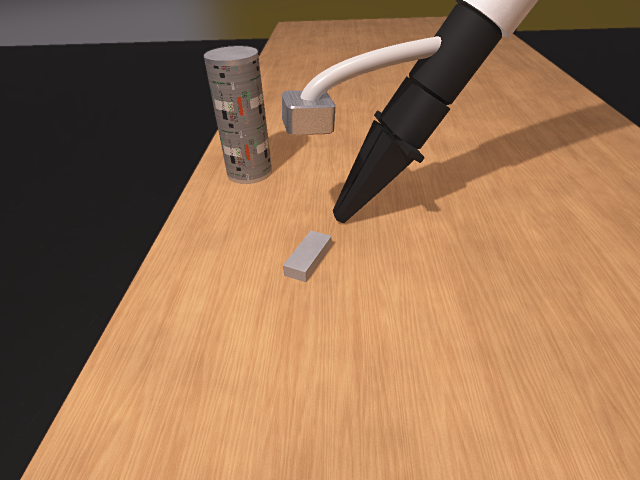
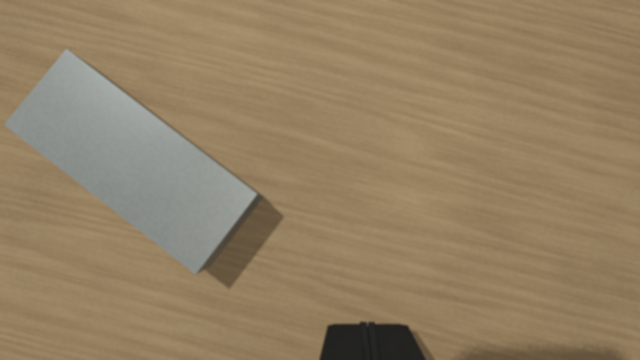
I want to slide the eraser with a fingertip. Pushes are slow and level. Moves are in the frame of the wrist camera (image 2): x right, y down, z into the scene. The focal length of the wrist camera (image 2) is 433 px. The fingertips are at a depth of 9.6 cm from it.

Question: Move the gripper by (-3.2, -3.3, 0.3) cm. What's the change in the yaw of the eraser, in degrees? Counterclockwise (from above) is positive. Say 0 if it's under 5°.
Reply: 8

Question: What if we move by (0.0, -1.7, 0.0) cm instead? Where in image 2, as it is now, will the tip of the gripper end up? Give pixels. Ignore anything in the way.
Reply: (366, 257)
